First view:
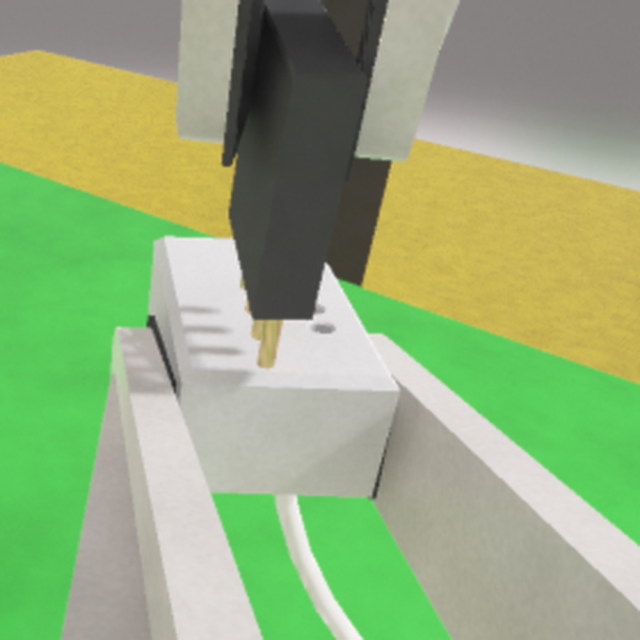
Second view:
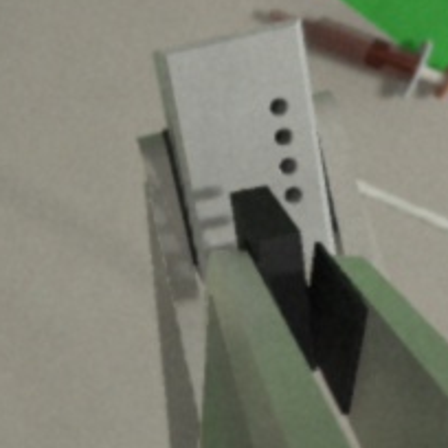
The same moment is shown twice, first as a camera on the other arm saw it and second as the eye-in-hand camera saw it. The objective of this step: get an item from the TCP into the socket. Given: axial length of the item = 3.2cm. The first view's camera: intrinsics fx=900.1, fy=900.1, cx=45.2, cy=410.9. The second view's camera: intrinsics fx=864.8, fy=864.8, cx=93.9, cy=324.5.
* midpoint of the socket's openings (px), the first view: [307, 299]
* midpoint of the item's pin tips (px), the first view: [256, 322]
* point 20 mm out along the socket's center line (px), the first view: [338, 142]
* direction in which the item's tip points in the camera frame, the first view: [0.01, 0.76, 0.65]
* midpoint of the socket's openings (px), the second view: [285, 151]
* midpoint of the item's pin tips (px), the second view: [248, 235]
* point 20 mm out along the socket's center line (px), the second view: [313, 162]
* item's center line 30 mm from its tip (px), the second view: [284, 302]
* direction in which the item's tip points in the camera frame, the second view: [-0.01, -0.41, 0.91]
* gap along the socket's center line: 3 mm
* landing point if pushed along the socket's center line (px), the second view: [246, 233]
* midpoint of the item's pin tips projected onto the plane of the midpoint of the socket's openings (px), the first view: [252, 343]
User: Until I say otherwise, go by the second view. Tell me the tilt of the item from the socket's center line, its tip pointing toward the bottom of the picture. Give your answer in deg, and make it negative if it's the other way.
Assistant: -8
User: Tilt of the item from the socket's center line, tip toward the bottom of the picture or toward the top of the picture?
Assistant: up
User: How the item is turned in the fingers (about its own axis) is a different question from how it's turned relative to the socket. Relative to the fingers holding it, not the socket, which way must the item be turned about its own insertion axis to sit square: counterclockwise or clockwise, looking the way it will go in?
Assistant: Clockwise
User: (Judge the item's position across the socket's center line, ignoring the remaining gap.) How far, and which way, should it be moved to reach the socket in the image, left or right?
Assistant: 6 mm right
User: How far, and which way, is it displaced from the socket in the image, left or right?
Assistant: 6 mm left
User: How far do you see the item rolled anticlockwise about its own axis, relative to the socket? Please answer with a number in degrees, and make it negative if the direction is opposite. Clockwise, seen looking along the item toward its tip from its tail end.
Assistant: -1
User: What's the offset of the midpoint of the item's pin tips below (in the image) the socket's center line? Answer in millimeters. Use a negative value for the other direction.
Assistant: 14
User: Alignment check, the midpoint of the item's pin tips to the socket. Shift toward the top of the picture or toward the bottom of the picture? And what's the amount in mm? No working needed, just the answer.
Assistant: up, 14 mm
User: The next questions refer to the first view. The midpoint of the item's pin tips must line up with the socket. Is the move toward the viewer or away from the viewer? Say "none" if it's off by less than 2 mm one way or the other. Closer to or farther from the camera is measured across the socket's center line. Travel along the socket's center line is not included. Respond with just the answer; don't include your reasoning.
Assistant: away
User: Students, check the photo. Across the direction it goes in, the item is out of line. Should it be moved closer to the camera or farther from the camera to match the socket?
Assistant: Farther
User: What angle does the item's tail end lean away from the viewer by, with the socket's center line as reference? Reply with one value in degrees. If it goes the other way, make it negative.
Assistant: -8
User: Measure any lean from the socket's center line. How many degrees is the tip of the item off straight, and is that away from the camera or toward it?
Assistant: 8°, away from the camera
